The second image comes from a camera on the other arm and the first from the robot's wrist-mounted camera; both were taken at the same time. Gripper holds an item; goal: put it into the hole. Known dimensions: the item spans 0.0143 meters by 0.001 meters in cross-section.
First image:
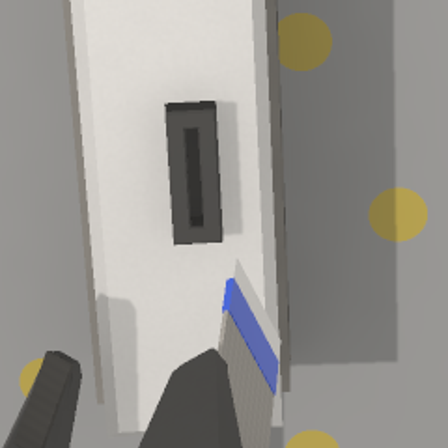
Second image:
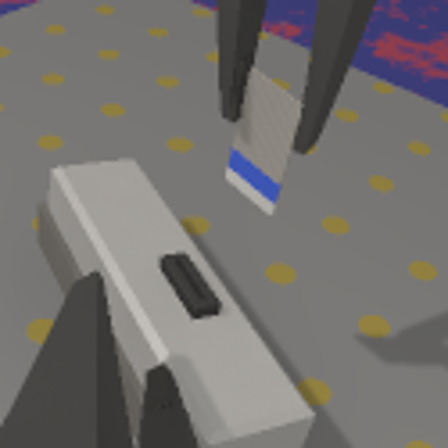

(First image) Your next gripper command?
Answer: Swing the item's tail end 9° right and 12° closer to the camera, pivoting on its leading end. Roll it 20° clockwise, as seen from its tail end. Shift the item 6.6 mm left and 5.6 mm closer to the camera. Then push it straight in.
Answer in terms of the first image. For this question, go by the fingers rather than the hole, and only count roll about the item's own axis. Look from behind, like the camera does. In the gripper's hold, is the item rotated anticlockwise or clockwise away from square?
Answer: It's rotated clockwise by 10 degrees.
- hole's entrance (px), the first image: [194, 179]
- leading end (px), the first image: [255, 300]
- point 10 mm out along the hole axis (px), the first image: [196, 207]
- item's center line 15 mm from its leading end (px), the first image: [245, 382]
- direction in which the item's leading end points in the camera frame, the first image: [0.09, -0.52, 0.85]
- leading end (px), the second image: [248, 195]
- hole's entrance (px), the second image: [190, 278]
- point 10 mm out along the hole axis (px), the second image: [198, 246]
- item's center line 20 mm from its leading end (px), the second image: [265, 133]
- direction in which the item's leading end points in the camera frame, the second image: [-0.07, 0.70, 0.71]
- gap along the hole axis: 27.7 mm
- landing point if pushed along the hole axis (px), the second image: [224, 287]
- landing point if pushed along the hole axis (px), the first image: [244, 210]
